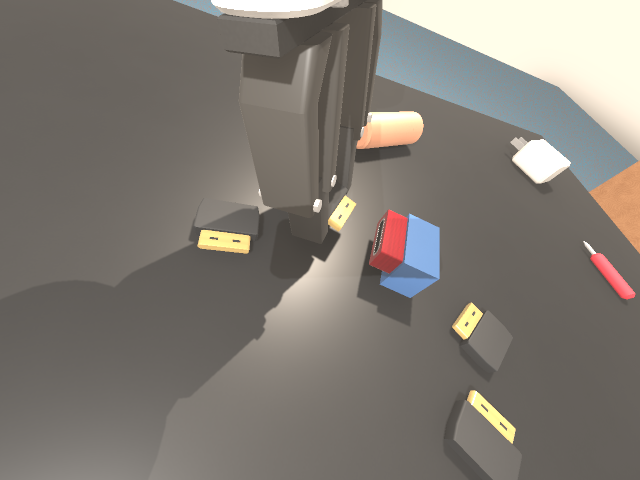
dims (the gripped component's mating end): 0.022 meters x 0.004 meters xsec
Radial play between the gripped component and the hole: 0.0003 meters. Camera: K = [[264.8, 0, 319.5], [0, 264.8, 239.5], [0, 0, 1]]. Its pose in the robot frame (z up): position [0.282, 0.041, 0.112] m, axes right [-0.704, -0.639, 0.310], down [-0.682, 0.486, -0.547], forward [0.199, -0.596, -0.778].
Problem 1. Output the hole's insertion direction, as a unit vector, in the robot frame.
[-0.91, -0.42, 0.00]
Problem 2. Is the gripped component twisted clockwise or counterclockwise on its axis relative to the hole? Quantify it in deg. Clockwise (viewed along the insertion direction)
3° clockwise
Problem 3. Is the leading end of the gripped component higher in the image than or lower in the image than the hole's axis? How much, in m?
0.002 m higher
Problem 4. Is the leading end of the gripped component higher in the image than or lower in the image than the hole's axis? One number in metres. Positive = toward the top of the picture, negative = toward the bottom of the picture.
0.002
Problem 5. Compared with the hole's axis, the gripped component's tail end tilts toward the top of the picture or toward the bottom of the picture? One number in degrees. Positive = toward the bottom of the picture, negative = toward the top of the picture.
-12
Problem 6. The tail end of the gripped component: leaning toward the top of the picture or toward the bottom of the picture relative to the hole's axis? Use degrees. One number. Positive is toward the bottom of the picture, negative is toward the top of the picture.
-12
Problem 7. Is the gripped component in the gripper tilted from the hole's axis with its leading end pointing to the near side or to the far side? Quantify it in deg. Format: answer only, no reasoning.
2° to the near side
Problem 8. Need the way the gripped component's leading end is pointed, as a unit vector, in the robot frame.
[-0.96, -0.26, -0.12]
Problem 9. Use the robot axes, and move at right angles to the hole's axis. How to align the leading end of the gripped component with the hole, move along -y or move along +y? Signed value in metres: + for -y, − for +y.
-0.003
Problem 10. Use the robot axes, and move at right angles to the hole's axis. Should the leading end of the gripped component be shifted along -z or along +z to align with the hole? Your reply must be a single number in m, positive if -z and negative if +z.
0.000
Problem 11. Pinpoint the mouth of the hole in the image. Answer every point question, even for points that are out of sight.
(379, 235)
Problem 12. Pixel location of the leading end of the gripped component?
(347, 217)
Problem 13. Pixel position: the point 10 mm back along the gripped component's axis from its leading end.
(332, 205)
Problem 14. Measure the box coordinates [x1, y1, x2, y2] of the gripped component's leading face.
[338, 204, 356, 231]
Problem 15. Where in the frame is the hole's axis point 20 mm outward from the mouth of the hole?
(344, 219)
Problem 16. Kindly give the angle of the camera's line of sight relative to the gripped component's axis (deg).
85
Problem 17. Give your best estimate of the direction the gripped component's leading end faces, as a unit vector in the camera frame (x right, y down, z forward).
[0.81, 0.59, 0.06]
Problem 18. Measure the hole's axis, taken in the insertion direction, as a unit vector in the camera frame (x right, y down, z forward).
[0.91, 0.41, 0.07]
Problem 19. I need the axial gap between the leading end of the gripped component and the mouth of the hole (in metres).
0.019
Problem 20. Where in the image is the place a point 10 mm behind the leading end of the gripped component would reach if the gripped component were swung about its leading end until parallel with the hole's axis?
(330, 209)
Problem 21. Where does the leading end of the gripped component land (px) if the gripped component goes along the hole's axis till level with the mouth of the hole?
(379, 232)
